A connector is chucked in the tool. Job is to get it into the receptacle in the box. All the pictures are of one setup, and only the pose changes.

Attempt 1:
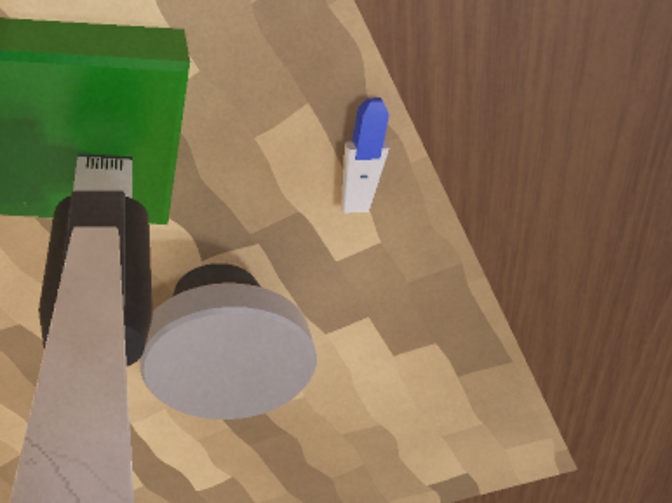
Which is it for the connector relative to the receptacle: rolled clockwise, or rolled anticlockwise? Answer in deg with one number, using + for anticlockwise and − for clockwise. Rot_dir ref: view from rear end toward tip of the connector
0
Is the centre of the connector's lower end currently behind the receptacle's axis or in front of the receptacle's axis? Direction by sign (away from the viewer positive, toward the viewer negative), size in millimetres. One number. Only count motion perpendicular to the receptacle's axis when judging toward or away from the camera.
0.0
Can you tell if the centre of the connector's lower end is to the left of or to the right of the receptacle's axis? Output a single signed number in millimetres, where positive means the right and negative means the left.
0.0

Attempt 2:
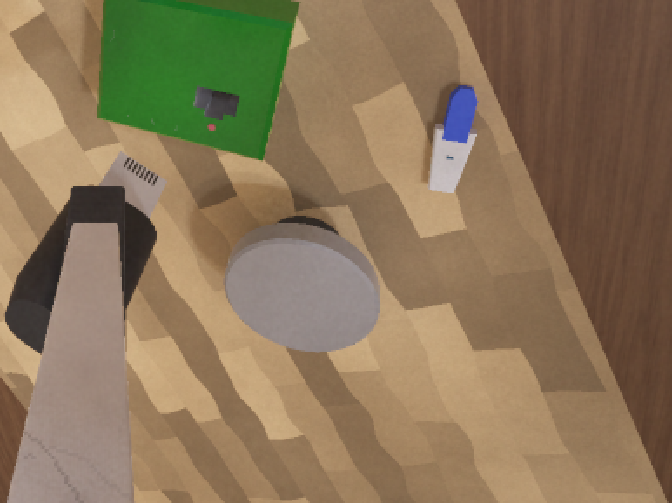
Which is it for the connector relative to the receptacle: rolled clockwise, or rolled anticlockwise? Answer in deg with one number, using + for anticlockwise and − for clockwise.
-23
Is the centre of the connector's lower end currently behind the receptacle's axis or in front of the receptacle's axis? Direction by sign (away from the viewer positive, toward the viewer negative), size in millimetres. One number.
-2.9
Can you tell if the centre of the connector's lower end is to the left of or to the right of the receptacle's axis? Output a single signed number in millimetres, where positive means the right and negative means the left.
-8.8

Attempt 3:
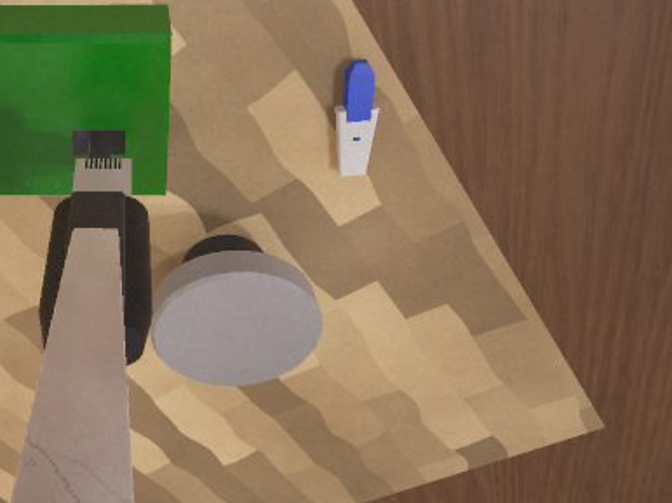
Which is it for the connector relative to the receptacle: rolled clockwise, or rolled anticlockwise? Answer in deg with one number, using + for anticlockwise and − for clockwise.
0
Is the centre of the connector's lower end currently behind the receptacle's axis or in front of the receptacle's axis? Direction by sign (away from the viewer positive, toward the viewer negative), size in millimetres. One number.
1.4
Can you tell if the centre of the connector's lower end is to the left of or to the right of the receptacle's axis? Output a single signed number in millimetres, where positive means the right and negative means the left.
1.5

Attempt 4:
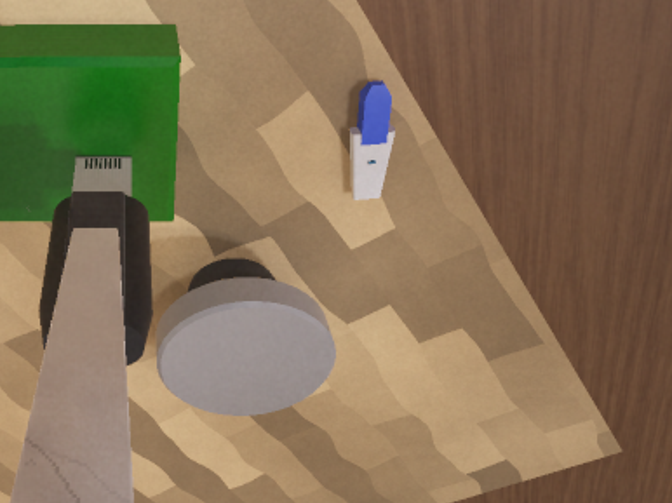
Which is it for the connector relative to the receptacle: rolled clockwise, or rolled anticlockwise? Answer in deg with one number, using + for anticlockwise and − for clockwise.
0
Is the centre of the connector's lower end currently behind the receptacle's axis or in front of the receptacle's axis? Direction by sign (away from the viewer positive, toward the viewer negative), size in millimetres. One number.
0.0
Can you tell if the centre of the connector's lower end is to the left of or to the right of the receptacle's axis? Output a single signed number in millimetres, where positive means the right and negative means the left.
0.1

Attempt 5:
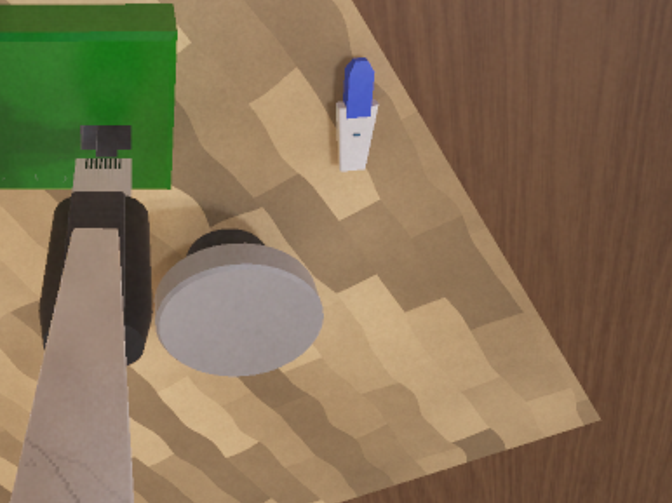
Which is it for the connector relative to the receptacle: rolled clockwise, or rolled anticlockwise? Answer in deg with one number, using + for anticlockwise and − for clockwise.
0
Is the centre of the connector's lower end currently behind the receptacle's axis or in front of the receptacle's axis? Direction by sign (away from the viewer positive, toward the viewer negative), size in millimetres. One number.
0.0
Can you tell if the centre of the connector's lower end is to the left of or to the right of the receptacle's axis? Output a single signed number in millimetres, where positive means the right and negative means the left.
0.0

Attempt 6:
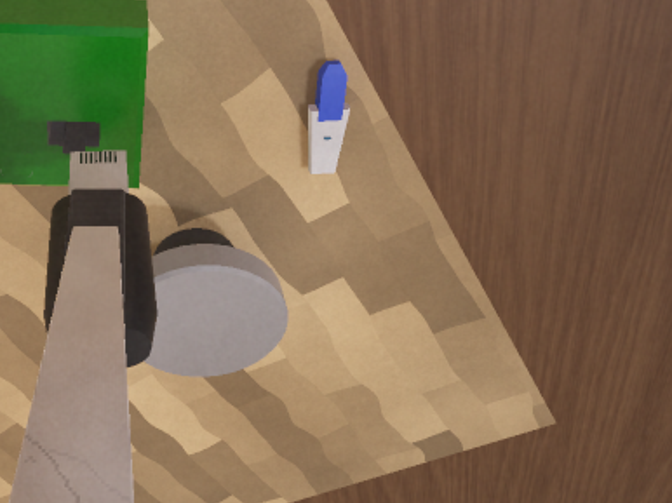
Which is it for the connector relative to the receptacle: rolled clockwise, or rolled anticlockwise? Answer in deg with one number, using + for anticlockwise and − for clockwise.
3
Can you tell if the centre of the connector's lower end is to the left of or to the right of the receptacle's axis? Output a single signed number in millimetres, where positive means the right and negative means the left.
6.0

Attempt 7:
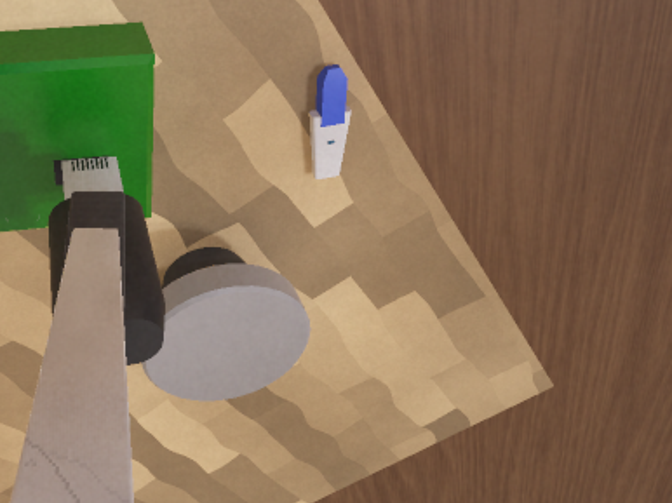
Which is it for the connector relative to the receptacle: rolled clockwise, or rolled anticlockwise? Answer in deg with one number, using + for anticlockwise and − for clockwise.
0
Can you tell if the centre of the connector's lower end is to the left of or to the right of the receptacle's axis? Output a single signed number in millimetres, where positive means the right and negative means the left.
1.6

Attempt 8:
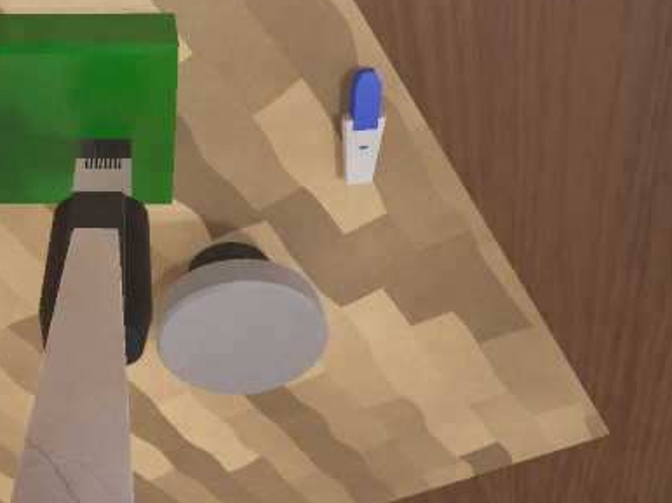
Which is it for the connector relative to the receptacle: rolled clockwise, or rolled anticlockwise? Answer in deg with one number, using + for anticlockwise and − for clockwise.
0
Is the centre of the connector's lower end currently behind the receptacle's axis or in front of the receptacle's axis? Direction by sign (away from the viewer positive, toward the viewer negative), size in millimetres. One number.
0.0
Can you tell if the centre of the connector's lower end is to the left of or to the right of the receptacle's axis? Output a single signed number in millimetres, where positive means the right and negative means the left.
0.0
